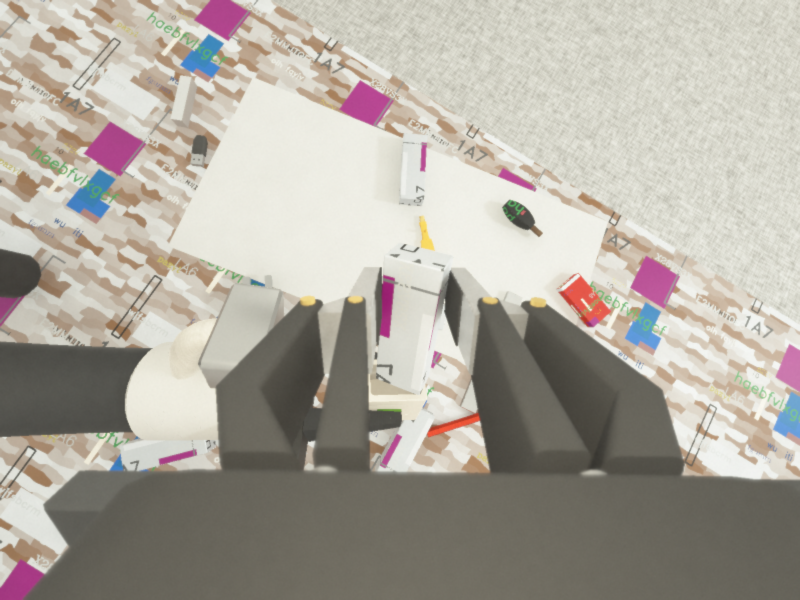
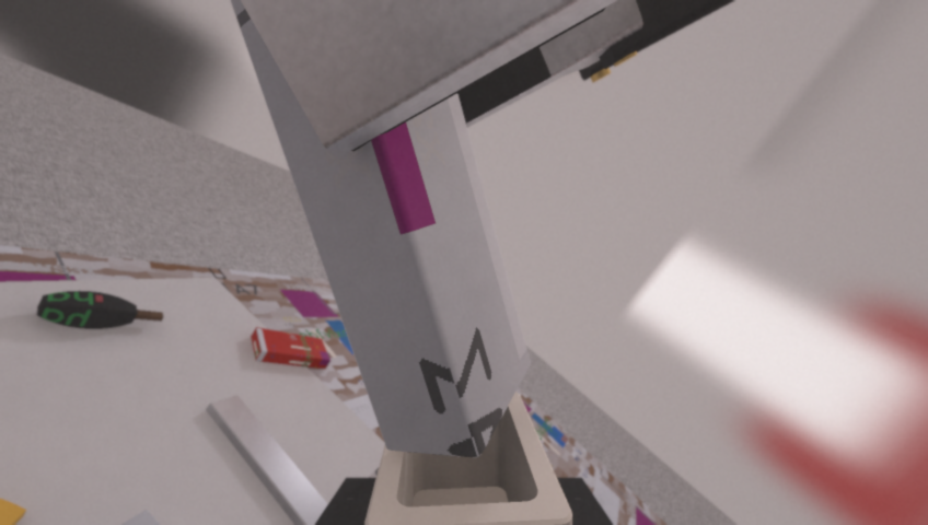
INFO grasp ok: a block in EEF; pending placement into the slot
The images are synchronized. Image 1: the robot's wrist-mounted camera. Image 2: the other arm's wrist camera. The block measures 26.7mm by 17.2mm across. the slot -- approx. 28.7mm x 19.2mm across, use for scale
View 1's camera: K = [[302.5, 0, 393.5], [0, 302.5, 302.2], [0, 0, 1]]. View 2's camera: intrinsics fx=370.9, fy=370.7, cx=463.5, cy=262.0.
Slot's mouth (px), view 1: (394, 379)
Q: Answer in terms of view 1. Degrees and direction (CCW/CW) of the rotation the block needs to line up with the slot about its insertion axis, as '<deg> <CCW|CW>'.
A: 29.9 CCW
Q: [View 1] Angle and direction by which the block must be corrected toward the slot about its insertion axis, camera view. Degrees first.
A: 29.9° counterclockwise
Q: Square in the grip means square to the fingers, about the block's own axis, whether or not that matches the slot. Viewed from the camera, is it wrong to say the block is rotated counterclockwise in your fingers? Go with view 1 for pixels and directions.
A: Yes
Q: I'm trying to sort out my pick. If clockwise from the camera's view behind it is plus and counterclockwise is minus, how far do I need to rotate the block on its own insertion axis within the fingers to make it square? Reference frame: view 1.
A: -22.6°
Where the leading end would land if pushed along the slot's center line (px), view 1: (401, 380)
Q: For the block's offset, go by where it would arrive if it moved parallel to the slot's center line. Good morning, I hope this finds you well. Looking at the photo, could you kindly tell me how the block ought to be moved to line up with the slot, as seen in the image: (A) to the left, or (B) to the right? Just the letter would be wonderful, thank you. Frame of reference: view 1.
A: A
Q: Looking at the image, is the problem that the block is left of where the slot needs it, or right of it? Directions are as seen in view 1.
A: It's right of it.
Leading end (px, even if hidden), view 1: (402, 376)
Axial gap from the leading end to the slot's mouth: 4.4 mm
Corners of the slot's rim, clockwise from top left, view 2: (412, 400), (505, 397), (541, 500), (394, 507)
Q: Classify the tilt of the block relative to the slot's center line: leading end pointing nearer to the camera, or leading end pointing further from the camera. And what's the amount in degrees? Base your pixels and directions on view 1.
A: 14.2 degrees nearer
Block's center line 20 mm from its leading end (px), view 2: (434, 297)
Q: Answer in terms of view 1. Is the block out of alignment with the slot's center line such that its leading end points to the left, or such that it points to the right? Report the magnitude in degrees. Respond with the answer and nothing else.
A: 7.1 degrees right
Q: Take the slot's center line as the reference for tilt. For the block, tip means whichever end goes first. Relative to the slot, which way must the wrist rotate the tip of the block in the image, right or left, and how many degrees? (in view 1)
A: Left, 7.1 degrees
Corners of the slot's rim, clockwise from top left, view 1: (369, 364), (416, 364), (421, 394), (370, 395)
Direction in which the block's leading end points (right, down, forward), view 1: [-0.08, 0.83, 0.55]
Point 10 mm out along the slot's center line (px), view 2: (462, 382)
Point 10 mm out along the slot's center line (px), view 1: (397, 370)
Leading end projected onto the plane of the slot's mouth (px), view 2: (467, 426)
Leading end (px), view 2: (467, 403)
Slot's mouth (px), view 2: (462, 439)
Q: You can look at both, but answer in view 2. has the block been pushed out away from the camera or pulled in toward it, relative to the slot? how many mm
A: pushed out away from the camera, 4.0 mm
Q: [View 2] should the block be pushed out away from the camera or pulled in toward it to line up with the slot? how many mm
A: pulled in toward the camera, 4.0 mm
